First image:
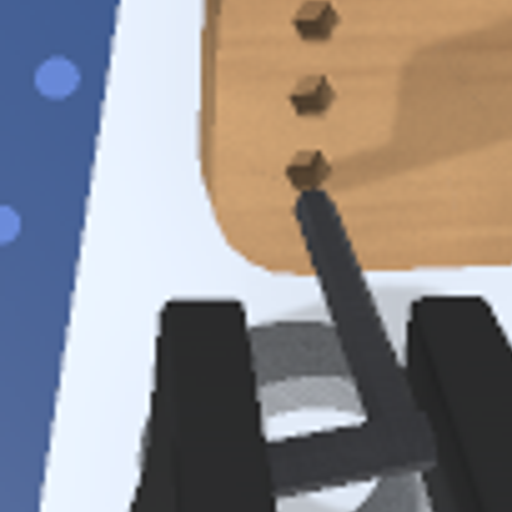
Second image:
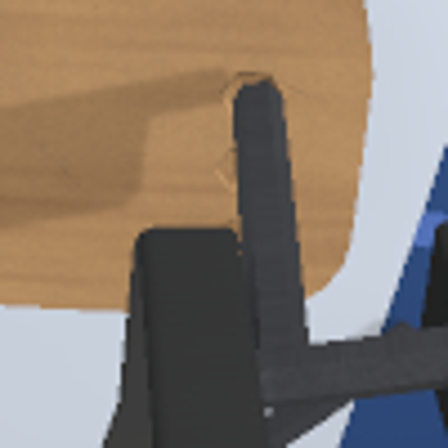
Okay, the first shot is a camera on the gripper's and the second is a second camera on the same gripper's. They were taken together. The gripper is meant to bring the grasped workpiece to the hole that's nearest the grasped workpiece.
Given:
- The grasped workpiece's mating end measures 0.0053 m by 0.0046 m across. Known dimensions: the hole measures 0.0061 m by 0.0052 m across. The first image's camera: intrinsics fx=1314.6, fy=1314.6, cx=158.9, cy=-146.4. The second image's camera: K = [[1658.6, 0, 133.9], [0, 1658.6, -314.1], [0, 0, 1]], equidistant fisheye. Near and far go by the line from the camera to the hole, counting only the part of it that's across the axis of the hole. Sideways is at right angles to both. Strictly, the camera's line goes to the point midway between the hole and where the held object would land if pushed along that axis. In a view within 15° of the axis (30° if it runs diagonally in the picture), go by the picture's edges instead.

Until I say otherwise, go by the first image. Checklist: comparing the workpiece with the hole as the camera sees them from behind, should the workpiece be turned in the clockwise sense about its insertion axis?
Yes
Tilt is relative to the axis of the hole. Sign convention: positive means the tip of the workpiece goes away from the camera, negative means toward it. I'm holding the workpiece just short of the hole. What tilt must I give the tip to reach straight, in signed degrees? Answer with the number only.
3
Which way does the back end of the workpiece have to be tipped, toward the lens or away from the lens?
Toward the lens
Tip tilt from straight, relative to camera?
3° toward the camera.
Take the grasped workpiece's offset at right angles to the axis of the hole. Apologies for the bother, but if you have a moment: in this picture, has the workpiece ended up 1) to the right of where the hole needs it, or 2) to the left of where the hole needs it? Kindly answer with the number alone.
2
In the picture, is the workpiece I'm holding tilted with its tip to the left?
No
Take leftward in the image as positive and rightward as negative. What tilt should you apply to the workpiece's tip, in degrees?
3°
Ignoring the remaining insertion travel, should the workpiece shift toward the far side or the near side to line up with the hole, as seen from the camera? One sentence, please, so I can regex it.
It should shift toward the near side.
